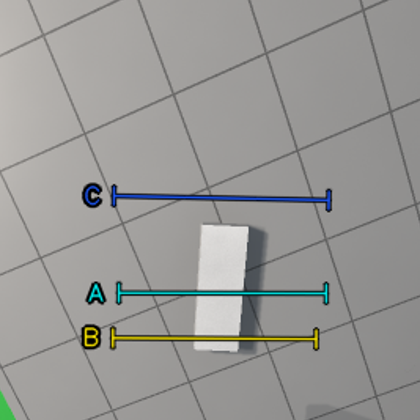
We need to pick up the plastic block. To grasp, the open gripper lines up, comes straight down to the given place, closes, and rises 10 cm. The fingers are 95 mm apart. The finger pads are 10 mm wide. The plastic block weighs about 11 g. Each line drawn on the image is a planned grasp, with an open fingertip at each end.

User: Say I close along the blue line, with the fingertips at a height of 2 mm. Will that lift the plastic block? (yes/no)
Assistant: no
